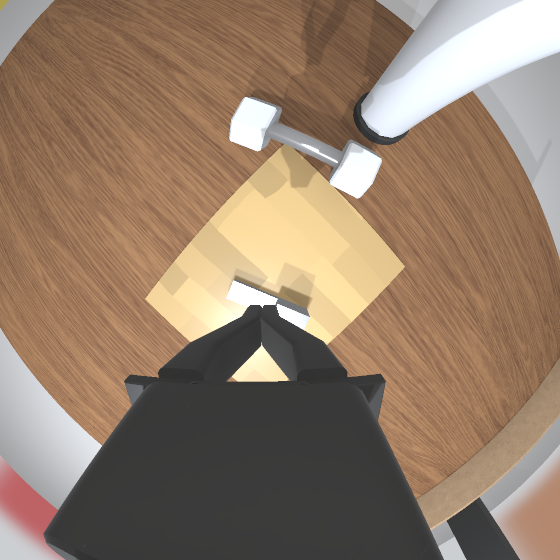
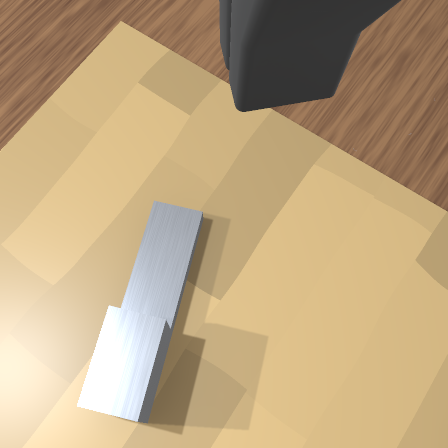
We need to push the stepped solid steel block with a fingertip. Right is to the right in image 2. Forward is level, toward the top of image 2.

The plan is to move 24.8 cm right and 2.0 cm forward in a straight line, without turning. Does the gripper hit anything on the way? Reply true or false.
false
